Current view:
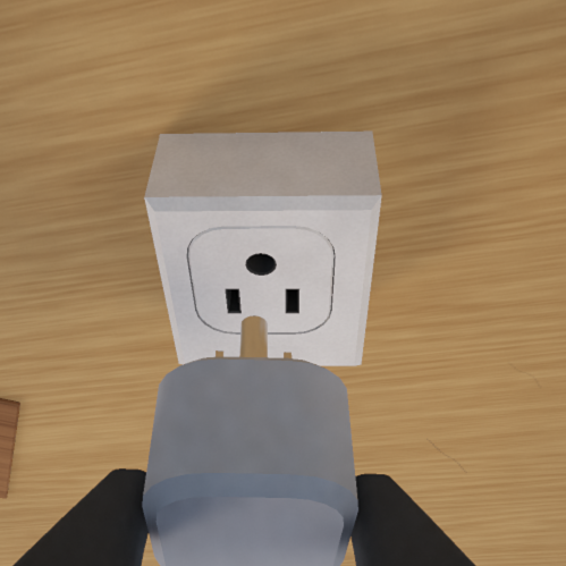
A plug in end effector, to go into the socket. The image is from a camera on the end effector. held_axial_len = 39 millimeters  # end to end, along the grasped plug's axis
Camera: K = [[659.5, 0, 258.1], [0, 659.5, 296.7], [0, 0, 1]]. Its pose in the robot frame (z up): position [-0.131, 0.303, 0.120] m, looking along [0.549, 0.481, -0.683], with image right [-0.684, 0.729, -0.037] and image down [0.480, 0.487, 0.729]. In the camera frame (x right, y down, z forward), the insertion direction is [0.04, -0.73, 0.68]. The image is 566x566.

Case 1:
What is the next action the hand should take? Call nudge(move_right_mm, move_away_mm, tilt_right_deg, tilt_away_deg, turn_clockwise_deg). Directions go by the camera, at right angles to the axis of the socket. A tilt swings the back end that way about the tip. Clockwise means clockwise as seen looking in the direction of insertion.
nudge(1.0, 4.0, -1, 0, -3)
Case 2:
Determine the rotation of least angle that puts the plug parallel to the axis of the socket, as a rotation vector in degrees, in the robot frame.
[1, 1, 0]
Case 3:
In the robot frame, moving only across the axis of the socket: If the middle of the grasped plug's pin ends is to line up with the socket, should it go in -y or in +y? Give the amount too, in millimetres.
+y, 3.4 mm
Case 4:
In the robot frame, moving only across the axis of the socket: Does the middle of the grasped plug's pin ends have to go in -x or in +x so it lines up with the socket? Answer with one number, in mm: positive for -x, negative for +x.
-2.3
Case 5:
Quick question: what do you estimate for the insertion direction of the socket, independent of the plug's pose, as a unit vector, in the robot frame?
[0.00, 0.00, -1.00]
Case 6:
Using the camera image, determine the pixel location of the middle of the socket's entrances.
(262, 284)
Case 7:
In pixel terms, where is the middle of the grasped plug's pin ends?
(253, 343)
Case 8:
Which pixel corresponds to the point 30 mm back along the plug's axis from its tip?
(250, 494)
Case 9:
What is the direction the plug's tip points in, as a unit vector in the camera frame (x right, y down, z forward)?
[0.01, -0.73, 0.68]
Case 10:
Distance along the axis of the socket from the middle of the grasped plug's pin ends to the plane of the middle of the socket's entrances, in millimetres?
19.1 mm
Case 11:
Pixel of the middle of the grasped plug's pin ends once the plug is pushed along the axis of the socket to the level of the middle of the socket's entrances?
(257, 271)
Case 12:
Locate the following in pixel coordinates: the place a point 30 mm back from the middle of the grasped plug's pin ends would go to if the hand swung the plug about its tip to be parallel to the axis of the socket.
(245, 494)
